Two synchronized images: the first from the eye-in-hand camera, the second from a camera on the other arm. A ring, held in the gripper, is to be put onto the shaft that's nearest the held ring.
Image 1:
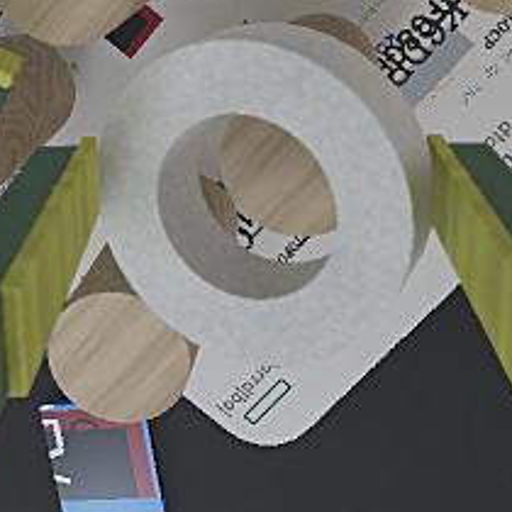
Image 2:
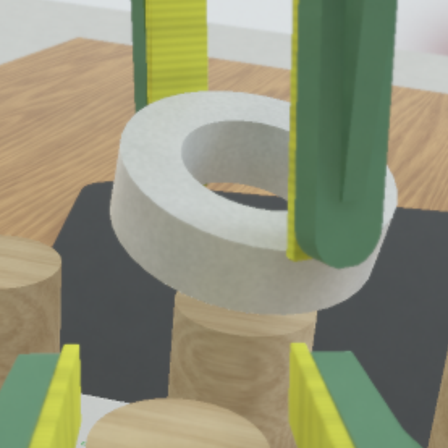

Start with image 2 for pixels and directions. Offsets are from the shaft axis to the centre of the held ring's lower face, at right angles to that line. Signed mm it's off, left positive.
1.5 mm
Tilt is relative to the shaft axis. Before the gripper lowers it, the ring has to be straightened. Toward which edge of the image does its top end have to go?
Left
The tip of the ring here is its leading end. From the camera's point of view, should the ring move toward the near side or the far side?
Toward the far side.
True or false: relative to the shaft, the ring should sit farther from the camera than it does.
True
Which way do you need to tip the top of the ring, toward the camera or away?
away
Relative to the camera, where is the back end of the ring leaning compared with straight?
Toward the camera
